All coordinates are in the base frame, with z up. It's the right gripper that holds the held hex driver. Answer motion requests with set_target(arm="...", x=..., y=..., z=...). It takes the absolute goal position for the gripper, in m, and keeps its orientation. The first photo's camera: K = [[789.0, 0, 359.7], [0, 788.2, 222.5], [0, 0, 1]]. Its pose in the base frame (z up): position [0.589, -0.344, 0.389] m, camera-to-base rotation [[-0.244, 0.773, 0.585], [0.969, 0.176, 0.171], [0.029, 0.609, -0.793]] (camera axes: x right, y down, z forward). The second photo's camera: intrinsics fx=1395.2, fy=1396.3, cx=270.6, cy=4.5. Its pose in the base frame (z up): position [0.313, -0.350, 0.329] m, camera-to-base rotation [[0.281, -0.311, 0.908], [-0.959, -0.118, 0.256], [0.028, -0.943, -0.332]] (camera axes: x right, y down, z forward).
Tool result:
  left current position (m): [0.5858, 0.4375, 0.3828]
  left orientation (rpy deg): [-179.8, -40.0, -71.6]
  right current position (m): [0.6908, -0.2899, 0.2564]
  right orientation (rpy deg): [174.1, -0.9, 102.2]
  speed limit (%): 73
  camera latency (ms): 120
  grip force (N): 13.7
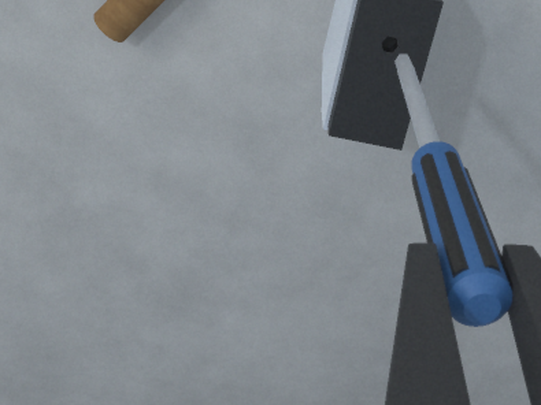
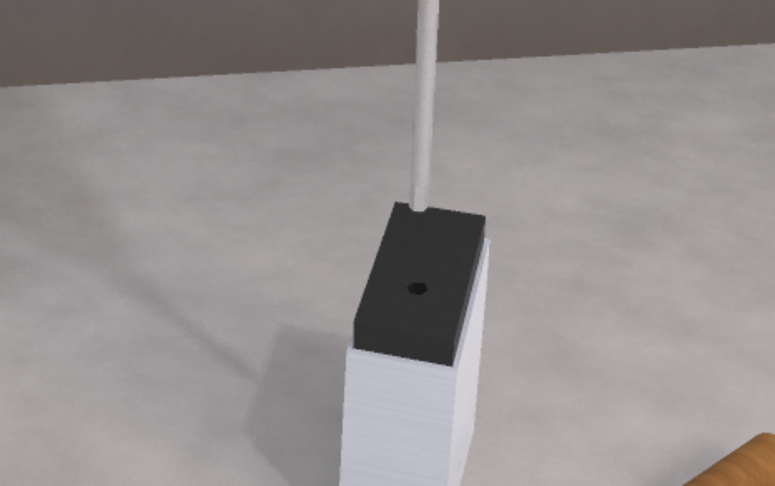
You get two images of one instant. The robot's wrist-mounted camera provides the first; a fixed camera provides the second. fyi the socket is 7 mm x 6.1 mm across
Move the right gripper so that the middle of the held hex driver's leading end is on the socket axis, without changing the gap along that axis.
set_target(arm="right", x=0.6944, y=-0.2899, z=0.2570)
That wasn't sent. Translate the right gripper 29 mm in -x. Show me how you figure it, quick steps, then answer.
Now at [0.6908, -0.2899, 0.2564]
Move by [-0.0290, 0.0000, 0.0000]
x: 0.6908 - 0.0290 = 0.6618
y: -0.2899 + 0.0000 = -0.2899
z: 0.2564 + 0.0000 = 0.2564
Answer: set_target(arm="right", x=0.6618, y=-0.2899, z=0.2564)
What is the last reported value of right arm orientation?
[174.1, -0.9, 102.2]
